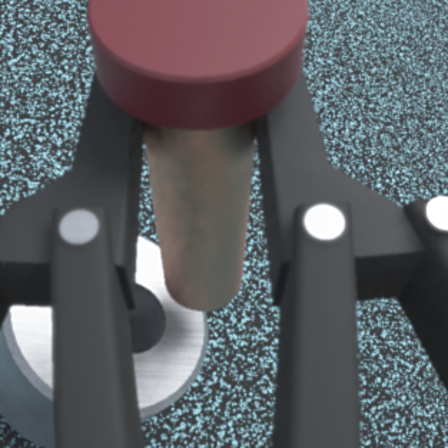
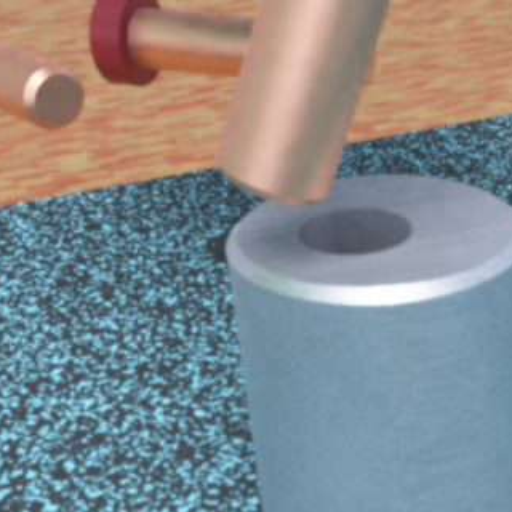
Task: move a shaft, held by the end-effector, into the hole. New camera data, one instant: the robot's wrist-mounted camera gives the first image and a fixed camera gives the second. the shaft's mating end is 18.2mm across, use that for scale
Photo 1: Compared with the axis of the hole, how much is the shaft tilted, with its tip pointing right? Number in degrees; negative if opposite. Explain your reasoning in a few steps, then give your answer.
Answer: Tip at [203, 279]
50 mm back along its center line: [200, 147]
If it were straight, that would be at [308, 160]
The difference has a component of 103.0 px left
At about 5.51 px/mm, that's 103.0 / 5.51 = 18.7 mm
Its top leans asin(18.7 / 50) = 22° that way, so its tip points right
So: 22

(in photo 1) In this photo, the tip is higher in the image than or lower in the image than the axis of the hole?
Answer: higher

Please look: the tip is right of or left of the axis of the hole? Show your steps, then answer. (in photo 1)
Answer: Tip at [203, 279], hole at [127, 316]
Gap along the axis ≈ 12.9 mm
Pushed straight in, it lands at [184, 299]
Its miss has a component of 56.0 px right
Scale that way ≈ 3.98 px/mm
Offset = 56.0 / 3.98 = 14.1 mm
So: right
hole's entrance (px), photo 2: [355, 231]
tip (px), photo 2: [269, 186]
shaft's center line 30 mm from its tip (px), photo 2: [323, 7]
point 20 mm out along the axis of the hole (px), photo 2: [345, 119]
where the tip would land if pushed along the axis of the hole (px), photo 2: [278, 259]
